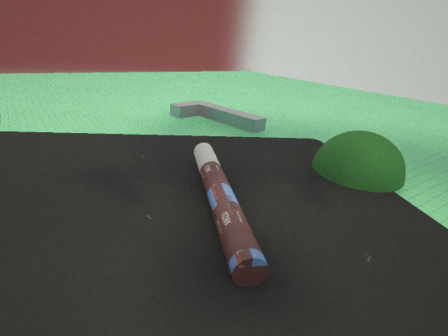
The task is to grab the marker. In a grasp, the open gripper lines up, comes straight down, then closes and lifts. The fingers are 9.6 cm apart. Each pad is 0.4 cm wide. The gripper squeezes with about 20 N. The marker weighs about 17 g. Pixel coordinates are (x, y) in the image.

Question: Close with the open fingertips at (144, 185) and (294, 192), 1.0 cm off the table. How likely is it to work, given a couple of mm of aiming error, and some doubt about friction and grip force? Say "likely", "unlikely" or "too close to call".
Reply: too close to call
